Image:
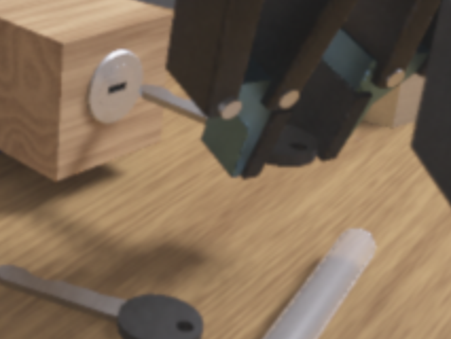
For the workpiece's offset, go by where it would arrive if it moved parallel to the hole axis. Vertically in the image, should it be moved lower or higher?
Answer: Lower
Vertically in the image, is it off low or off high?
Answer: High
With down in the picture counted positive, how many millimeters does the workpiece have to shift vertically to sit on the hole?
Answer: 2.5 mm
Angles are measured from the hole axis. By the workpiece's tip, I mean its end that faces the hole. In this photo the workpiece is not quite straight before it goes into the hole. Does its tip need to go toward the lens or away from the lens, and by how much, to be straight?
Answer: Away from the lens, 3.8°
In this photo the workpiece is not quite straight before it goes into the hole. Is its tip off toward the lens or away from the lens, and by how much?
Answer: Toward the lens, 3.8°
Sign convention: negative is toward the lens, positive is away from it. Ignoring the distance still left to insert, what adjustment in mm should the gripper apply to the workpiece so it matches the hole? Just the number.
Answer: -3.3
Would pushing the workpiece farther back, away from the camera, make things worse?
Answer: Yes
